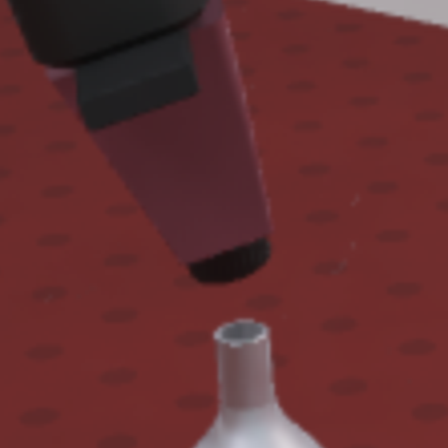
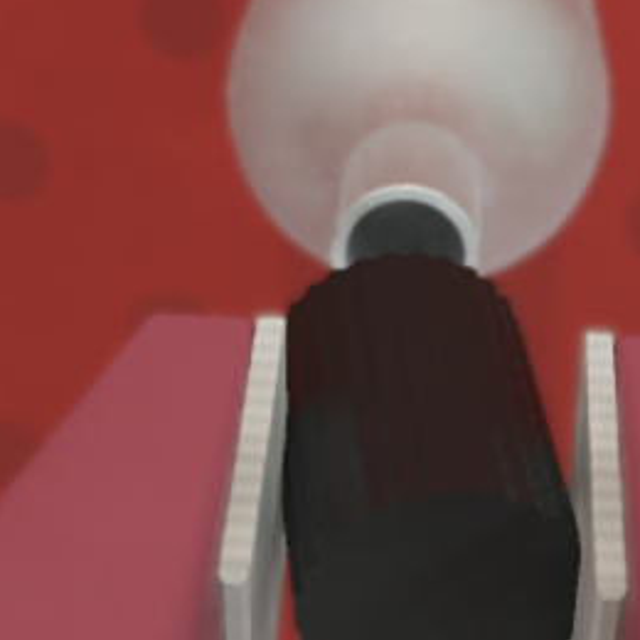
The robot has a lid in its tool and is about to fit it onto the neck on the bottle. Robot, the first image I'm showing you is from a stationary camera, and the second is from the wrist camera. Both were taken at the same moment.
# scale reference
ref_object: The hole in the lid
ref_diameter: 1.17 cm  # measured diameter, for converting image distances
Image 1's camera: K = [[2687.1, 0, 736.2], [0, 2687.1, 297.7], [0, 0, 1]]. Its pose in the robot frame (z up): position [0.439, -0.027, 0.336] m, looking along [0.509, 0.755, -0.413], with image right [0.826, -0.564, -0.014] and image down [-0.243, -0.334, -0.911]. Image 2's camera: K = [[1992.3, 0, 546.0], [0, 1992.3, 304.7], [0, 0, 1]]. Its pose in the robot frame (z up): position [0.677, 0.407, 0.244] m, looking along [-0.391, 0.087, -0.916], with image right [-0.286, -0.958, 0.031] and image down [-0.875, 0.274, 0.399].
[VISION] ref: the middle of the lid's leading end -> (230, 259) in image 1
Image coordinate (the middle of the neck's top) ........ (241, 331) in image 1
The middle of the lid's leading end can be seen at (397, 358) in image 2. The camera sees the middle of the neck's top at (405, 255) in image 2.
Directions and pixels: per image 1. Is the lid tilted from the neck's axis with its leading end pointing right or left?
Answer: Right
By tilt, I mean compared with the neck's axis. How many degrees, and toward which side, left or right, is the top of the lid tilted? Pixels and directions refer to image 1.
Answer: 11 degrees, left
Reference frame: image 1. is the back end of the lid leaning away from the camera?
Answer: no
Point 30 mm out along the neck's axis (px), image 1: (227, 191)
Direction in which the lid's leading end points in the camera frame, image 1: [0.17, 0.80, 0.58]
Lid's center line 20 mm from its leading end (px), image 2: (437, 569)
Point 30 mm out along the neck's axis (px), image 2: (387, 452)
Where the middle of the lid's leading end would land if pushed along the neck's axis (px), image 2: (405, 265)
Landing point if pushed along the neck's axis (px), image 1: (237, 332)
